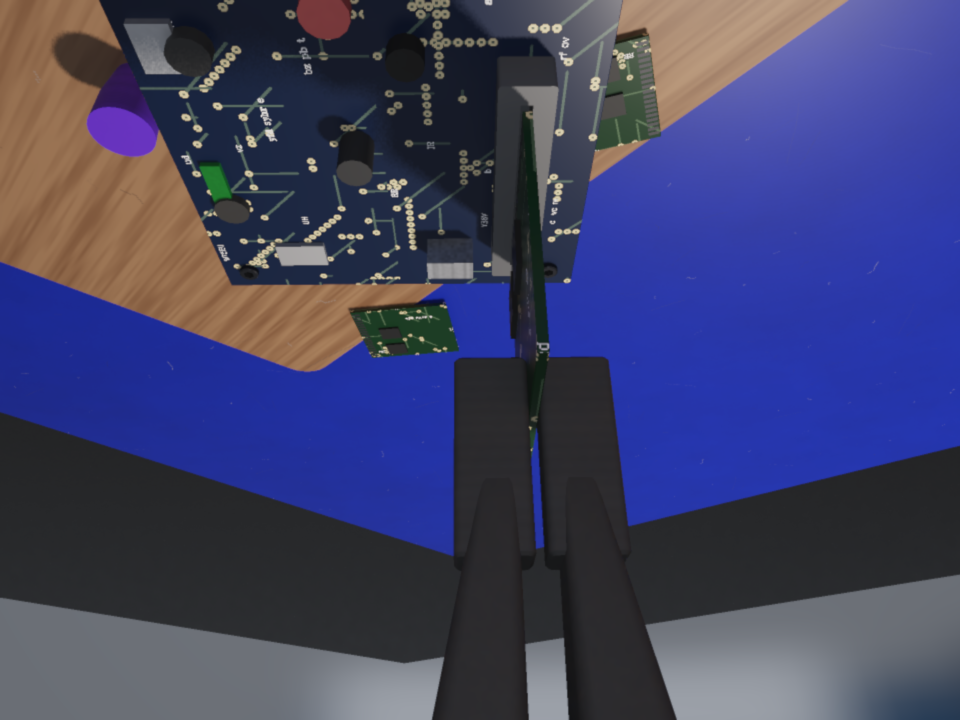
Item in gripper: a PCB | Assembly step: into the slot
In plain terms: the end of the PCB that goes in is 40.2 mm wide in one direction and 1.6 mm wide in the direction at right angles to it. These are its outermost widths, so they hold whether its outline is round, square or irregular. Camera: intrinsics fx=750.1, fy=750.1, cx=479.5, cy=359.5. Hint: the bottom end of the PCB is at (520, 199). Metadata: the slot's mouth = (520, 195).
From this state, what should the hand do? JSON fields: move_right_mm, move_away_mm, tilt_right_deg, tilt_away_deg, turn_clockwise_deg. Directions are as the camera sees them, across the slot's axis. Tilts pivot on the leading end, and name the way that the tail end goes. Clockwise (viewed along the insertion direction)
{"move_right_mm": 0.0, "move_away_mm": 0.1, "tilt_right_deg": 0, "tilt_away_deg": 0, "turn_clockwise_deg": 0}
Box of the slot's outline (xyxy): [509, 105, 533, 265]
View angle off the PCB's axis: 47.5 degrees
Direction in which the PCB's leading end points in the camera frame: [-0.01, -0.86, 0.51]
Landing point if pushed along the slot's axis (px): (520, 195)
